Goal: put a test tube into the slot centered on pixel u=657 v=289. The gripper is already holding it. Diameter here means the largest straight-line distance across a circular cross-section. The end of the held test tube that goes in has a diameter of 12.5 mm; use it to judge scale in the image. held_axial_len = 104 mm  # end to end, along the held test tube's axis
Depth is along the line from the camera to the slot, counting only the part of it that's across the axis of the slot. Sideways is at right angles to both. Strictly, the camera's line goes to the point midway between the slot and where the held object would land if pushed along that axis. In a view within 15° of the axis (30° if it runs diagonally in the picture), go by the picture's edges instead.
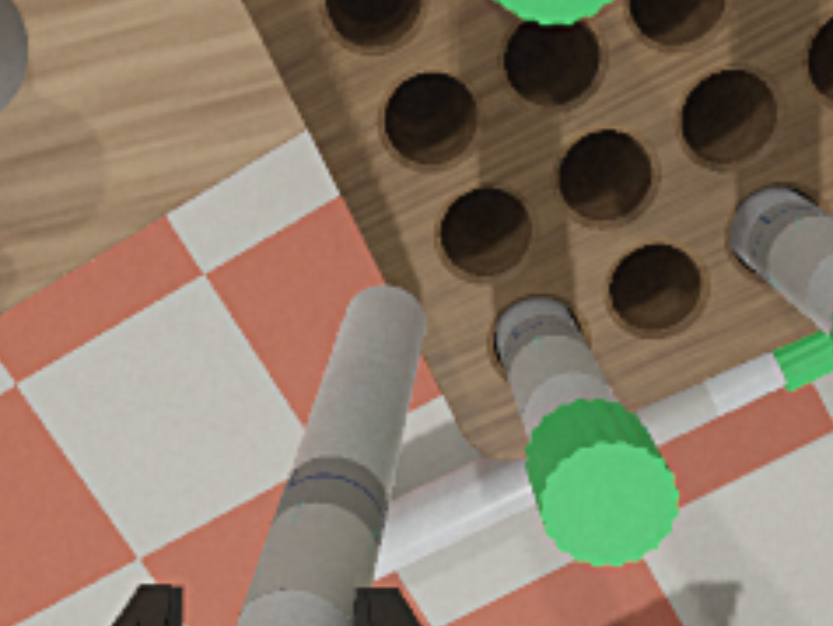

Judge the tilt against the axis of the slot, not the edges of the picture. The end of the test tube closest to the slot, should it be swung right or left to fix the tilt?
It should be swung left.
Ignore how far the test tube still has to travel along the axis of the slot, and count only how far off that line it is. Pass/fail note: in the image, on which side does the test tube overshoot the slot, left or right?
Left
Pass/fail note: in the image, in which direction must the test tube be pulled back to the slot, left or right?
Right
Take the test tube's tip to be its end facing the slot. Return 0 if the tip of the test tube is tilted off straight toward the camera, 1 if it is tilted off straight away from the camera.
0
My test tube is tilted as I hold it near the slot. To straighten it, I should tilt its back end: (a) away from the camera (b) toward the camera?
b
